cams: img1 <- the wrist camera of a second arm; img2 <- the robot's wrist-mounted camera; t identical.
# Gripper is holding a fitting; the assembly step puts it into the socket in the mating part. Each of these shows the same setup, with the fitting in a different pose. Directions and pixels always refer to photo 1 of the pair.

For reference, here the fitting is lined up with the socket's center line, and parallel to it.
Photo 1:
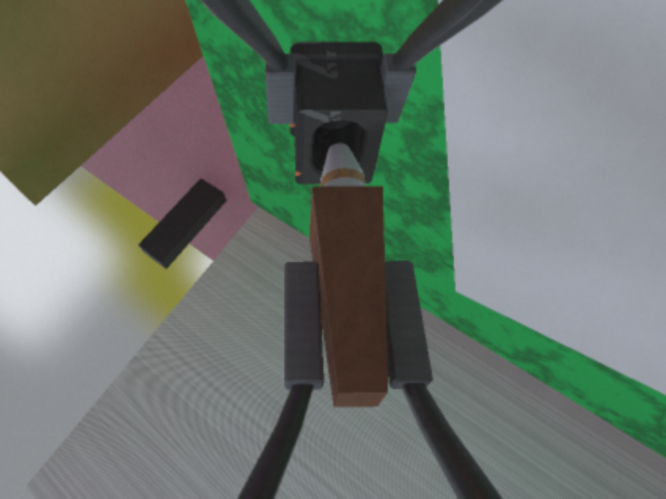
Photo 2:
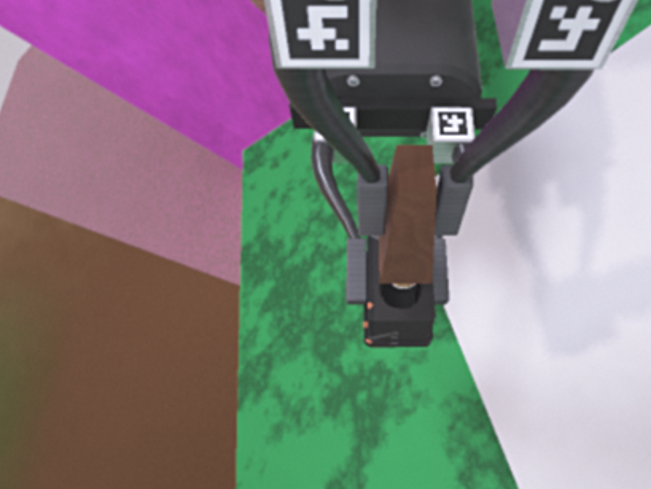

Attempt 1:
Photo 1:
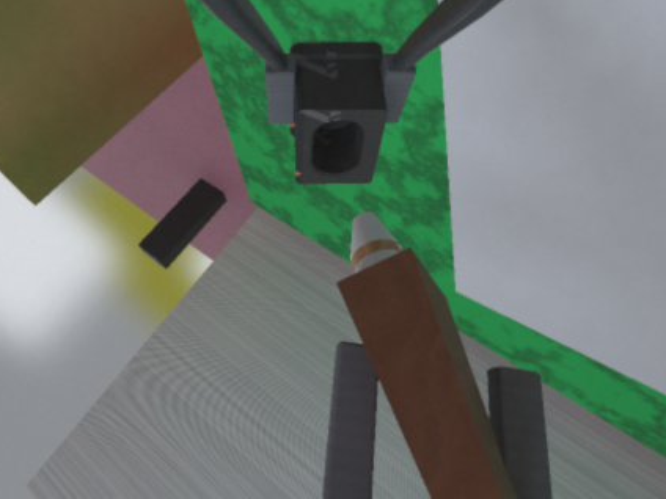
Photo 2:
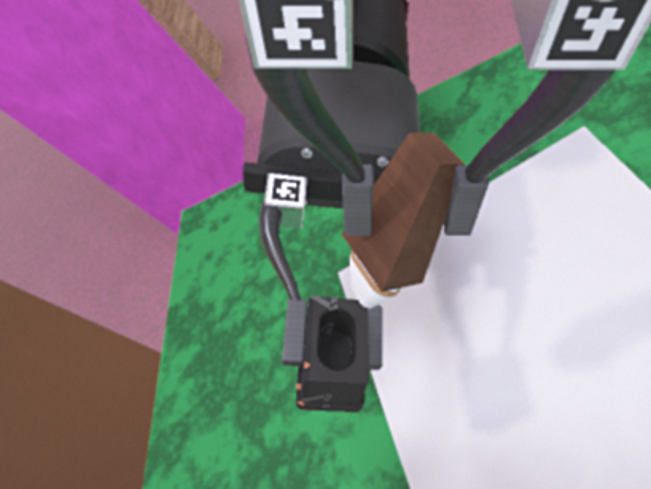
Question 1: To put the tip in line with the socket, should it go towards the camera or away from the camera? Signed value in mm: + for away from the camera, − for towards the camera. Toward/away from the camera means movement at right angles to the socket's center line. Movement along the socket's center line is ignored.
+2.3

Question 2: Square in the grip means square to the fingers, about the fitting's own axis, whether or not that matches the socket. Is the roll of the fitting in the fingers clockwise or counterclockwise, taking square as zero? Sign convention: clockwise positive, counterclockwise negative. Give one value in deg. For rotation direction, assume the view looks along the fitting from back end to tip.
-31.1
